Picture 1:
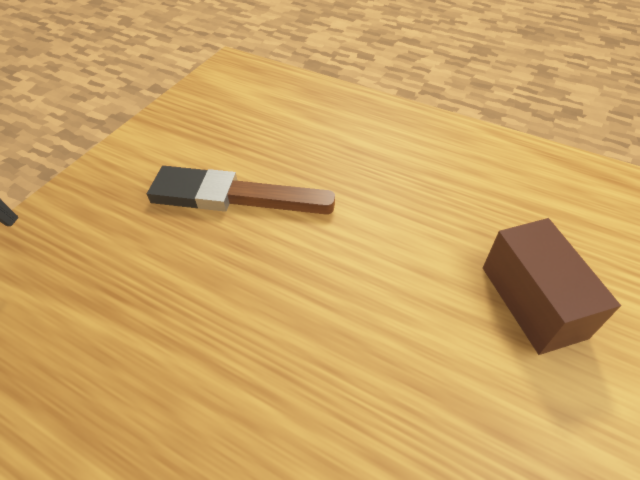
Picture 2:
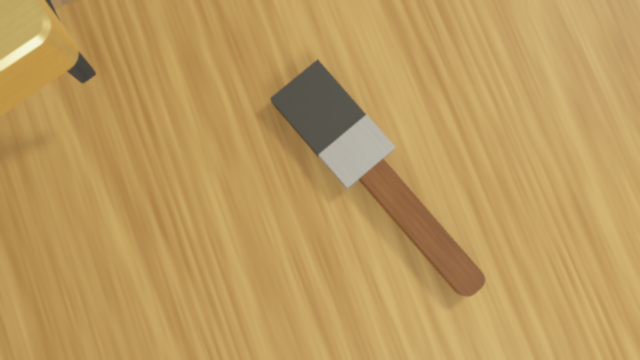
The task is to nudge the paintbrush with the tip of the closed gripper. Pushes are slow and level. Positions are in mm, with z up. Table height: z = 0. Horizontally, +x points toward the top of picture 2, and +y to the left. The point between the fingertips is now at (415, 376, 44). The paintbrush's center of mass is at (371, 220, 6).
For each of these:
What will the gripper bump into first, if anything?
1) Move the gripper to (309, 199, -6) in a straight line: The table
